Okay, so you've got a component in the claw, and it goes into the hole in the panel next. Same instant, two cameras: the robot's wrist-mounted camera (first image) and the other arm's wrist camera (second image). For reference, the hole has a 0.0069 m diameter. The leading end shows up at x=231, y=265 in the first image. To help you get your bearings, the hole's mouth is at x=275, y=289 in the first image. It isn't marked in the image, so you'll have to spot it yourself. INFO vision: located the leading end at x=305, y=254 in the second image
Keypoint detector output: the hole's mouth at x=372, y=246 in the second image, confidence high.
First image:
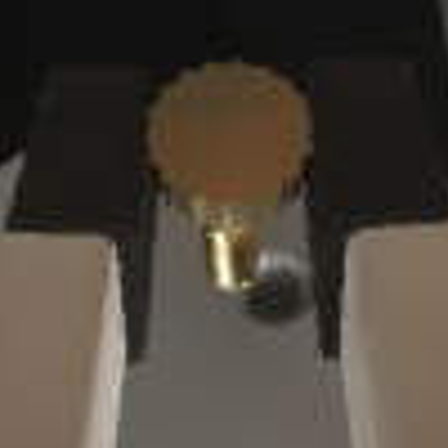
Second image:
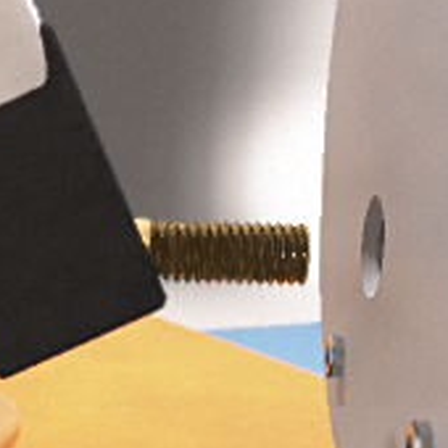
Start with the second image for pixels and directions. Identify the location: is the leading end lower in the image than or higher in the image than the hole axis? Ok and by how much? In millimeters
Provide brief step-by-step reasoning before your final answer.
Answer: Leading end at x=305, y=254, hole at x=372, y=246
Gap along the axis ≈ 7.2 mm
Pushed straight in, it lands at x=383, y=255
Its miss has a component of 8.8 px down in the image
Scale that way ≈ 10.93 px/mm
Offset = 8.8 / 10.93 = 0.8 mm
Final answer: 0.8 mm lower
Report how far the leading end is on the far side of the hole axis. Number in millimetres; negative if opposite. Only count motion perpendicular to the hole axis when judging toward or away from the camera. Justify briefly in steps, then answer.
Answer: The second image: leading end at x=305, y=254, hole at x=372, y=246
The first image: leading end at x=231, y=265, hole at x=275, y=289
Let g be the gap along the axis, d the offset away from the second image's camera, and s the offset downward in the second image
s ≈ 0.8 mm
In the second image it looks 6.0 mm out along the axis: 0.98 g + 0.22 d = 6.0
In the first image it looks -5.0 mm across the axis (right is positive): 0.97 d - 0.23 s = -5.0
Solving: g = 7.2 mm, d = -5.0 mm
Final answer: -5.0
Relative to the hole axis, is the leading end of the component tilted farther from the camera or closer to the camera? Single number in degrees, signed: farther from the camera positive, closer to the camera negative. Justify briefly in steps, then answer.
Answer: If it were straight, the component would be seen about 80° from end-on
It's seen about 80° from end-on
Its back end leans 80 - 80 = 0°
Final answer: 0
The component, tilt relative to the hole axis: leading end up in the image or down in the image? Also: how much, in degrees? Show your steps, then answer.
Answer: Leading end at x=305, y=254
10 mm back along its center line: x=197, y=252
If it were straight, that would be at x=197, y=252
The difference has a component of 0.0 px down in the image
At about 11.13 px/mm, that's 0.0 / 11.13 = 0.0 mm
Its back end leans asin(0.0 / 10) = 0° that way
Final answer: 0°
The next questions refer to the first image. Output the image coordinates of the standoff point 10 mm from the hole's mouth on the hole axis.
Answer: x=278, y=255
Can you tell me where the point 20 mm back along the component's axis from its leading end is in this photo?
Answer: x=230, y=183
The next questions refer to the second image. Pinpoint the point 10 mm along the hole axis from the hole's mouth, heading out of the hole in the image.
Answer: x=267, y=244
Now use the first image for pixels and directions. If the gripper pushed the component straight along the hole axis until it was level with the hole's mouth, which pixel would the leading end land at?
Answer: x=231, y=289
